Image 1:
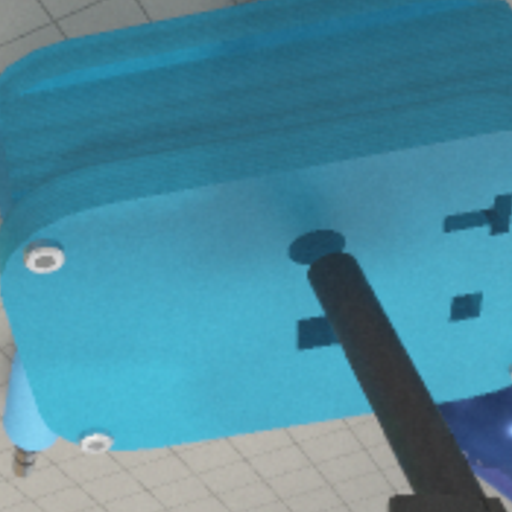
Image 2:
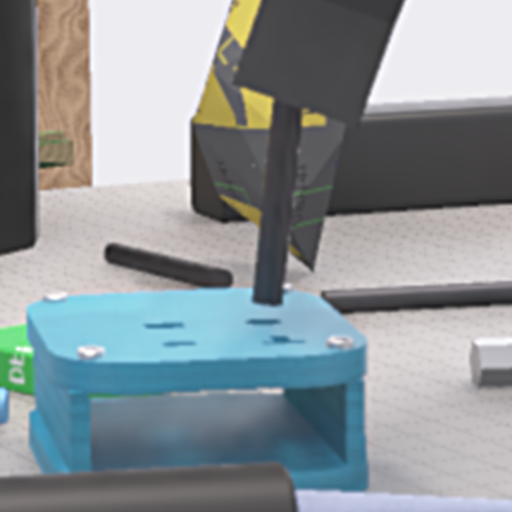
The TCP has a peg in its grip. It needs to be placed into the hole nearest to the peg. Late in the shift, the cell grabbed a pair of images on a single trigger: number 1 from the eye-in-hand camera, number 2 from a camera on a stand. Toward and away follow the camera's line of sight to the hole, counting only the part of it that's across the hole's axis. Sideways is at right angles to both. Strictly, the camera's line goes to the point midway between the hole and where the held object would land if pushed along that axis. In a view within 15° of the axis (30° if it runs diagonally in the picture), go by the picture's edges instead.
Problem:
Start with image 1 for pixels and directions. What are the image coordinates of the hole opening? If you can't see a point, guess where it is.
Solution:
[316, 247]

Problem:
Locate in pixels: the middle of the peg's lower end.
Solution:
[332, 270]

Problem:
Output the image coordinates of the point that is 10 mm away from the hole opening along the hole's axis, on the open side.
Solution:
[352, 337]

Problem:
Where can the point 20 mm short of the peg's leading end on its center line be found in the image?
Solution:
[431, 459]

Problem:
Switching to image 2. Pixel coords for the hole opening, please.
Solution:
[263, 321]

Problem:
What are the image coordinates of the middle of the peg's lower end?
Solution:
[267, 302]

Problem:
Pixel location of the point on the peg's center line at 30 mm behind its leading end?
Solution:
[287, 115]

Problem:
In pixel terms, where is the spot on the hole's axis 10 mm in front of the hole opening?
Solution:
[262, 259]

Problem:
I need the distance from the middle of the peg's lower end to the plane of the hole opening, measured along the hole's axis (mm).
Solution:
3.1 mm

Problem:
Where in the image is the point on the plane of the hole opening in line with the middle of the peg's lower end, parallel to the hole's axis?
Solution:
[267, 322]

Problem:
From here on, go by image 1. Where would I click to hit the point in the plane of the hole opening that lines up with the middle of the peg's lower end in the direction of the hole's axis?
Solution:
[321, 243]

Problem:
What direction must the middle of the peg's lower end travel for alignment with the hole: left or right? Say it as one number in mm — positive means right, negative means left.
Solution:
-0.6

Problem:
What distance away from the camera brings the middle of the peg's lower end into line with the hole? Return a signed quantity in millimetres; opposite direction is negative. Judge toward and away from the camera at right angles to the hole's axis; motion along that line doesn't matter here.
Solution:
0.4

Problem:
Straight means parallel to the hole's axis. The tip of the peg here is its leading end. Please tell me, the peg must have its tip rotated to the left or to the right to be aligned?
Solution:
To the right.

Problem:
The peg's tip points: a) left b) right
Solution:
a

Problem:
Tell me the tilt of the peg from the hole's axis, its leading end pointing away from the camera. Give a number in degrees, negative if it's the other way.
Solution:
5.0

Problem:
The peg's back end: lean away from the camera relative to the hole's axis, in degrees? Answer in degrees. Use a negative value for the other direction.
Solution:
-5.0

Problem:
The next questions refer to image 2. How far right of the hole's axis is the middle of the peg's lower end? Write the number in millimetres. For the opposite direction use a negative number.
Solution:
0.6
